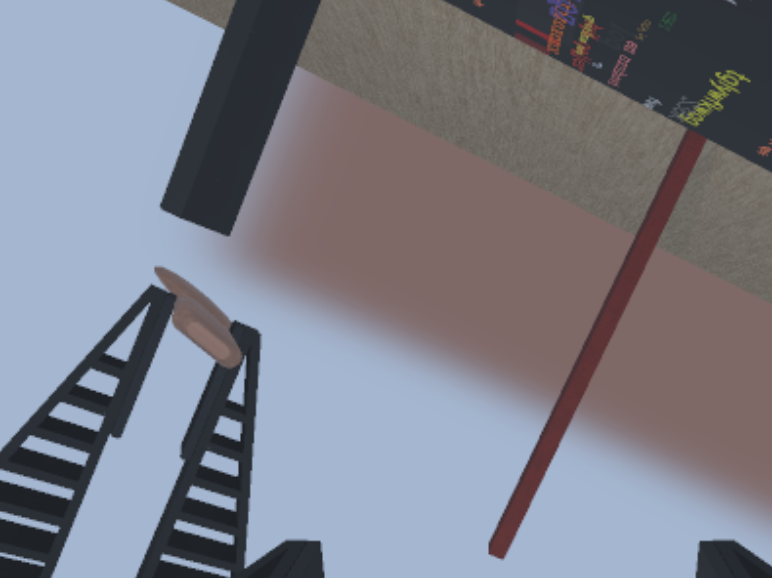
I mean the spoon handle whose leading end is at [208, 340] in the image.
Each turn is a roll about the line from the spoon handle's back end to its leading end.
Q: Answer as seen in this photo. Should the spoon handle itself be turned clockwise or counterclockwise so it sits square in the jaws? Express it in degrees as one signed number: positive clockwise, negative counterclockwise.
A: -19
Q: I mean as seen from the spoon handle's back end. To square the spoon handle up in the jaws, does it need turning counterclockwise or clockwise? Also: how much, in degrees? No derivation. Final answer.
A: 19 degrees clockwise
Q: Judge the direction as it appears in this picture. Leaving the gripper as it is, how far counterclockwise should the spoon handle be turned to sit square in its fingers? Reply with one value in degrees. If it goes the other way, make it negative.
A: 19
